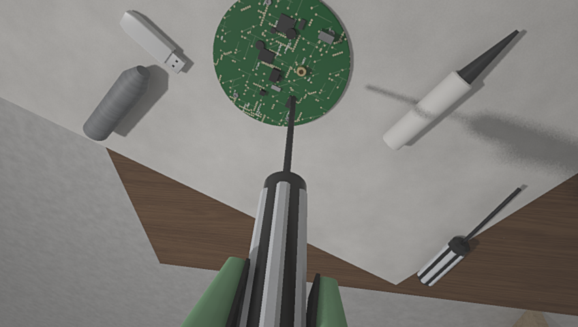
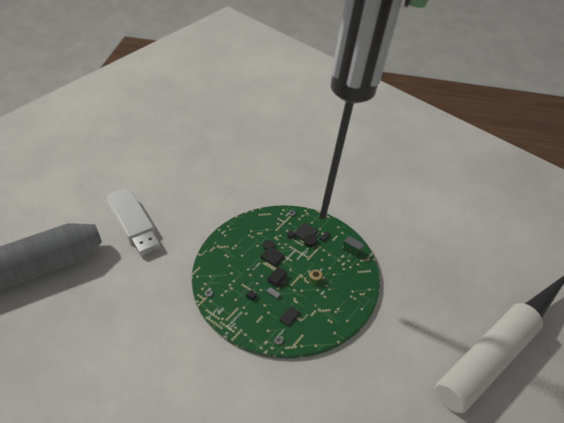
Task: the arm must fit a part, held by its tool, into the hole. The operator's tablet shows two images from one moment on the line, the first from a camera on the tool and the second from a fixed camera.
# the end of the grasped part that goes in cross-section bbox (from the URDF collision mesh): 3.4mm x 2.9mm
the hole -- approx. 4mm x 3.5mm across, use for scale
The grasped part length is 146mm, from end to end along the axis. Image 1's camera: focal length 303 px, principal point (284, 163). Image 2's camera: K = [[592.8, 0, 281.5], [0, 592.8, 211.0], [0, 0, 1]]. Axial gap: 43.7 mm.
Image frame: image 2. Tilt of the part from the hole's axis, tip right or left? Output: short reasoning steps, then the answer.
Tip at (322, 217)
50 mm back along its center line: (340, 140)
If it were straight, that would be at (331, 135)
The difference has a component of 10.1 px right
At about 2.43 px/mm, that's 10.1 / 2.43 = 4.2 mm
Its tail end leans asin(4.2 / 50) = 5° that way, so its tip points left
=> left
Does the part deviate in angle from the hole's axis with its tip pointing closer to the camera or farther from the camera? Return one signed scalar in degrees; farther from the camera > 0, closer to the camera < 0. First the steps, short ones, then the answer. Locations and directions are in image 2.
If it were straight, the part would be seen about 43° from end-on
It's seen about 41° from end-on
Its tail end leans 43 - 41 = 2° closer to the camera, so its tip points farther from the camera
=> 2
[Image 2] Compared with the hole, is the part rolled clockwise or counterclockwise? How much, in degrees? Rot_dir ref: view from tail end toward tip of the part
Can't tell exactly from this view: somewhere between 21° clockwise and 25° counterclockwise. I'd look again from closer, or from another side.
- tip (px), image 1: (293, 97)
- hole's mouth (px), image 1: (301, 72)
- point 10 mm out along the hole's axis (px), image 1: (299, 77)
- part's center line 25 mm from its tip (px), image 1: (291, 119)
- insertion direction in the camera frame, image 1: [0.16, -0.60, 0.78]
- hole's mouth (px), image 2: (316, 274)
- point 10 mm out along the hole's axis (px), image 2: (317, 262)
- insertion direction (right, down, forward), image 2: [-0.02, 0.69, 0.73]
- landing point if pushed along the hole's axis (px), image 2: (316, 273)
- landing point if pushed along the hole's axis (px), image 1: (301, 71)
